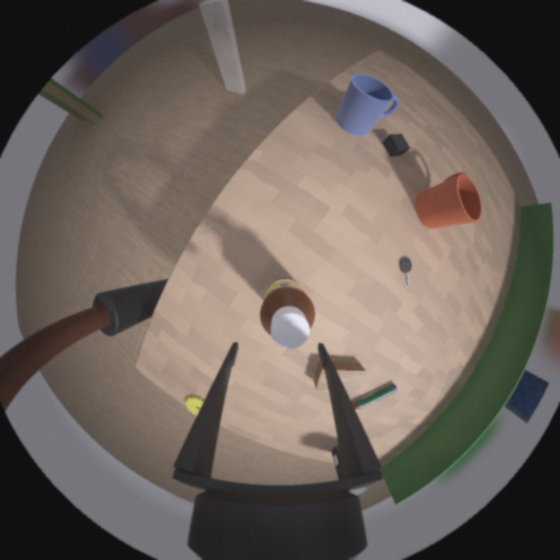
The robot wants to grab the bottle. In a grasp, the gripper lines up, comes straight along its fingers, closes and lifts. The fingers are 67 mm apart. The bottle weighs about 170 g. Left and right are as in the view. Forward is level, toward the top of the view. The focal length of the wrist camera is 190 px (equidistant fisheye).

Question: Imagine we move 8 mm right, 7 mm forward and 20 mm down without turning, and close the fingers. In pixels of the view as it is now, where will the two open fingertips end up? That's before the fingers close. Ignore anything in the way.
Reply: (251, 329) and (322, 329)

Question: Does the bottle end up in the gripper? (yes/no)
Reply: no

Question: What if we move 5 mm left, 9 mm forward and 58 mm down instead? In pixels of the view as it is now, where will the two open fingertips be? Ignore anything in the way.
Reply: (244, 314) and (303, 315)

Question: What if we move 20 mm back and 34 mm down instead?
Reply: (246, 348) and (310, 348)

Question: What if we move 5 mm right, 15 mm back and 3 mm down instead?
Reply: (246, 359) and (321, 359)

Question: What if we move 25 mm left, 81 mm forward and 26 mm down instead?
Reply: (215, 249) and (287, 248)

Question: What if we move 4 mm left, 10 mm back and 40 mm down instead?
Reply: (242, 337) and (306, 337)

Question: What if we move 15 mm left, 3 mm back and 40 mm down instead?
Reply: (231, 330) and (295, 331)

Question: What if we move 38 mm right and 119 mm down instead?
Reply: (281, 309) and (327, 309)
